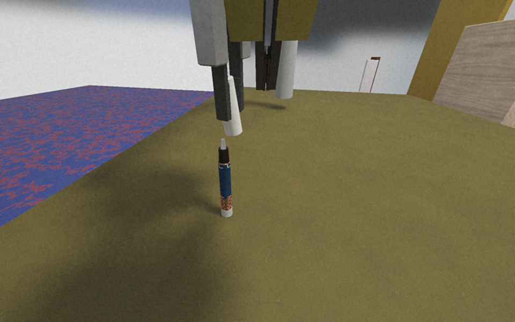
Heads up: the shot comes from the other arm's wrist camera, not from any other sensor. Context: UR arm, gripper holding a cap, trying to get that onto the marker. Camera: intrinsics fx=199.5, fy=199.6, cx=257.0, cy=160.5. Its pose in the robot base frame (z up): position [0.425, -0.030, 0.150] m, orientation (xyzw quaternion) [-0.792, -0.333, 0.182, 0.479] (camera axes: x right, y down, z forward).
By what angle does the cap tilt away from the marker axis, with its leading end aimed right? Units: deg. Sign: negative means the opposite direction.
9

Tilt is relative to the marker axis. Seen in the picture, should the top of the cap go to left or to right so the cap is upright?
right

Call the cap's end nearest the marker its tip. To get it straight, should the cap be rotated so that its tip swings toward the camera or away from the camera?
Toward the camera

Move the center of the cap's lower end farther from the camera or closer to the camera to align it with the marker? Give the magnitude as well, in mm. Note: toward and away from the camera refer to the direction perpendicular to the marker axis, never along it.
Unclear from this view: probably between 2.0 mm closer and 8.0 mm farther. A closer look or another angle would help.

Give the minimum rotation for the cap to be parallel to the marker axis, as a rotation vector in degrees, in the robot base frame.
[-12, -1, 0]

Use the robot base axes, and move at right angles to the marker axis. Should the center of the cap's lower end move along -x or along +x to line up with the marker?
-x

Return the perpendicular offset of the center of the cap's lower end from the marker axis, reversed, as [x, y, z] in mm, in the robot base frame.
[-5.7, -7.5, 0.0]

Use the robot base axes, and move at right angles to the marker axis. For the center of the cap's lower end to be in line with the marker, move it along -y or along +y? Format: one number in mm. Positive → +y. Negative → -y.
-7.5

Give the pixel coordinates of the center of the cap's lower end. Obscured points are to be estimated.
(233, 131)

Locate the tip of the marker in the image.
(222, 139)

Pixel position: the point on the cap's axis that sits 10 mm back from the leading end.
(231, 121)

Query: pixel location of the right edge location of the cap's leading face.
(242, 130)

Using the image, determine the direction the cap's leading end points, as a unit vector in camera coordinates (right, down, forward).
[0.10, 0.78, 0.61]

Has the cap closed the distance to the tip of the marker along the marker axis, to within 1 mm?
no

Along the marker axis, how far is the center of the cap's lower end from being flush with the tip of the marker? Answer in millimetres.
6.1 mm

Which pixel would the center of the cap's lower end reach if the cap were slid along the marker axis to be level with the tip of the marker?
(233, 138)

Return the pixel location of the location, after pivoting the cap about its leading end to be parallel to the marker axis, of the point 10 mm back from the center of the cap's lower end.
(233, 120)
